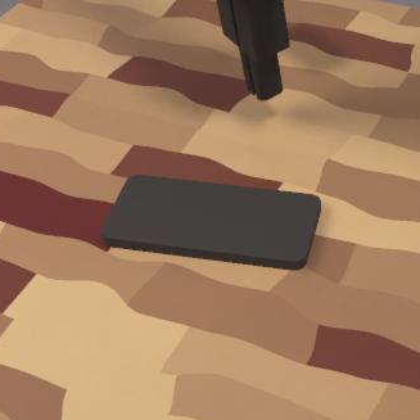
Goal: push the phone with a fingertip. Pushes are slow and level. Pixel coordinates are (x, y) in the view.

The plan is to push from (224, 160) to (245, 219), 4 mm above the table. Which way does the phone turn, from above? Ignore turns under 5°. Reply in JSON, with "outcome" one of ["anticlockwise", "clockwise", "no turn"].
{"outcome": "clockwise"}
